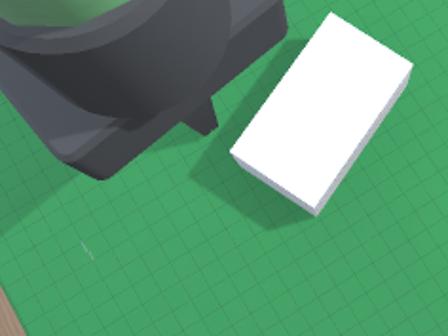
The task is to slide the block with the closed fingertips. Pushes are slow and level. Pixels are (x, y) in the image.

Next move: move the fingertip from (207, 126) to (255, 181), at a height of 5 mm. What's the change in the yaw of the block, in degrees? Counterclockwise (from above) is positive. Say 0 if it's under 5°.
18
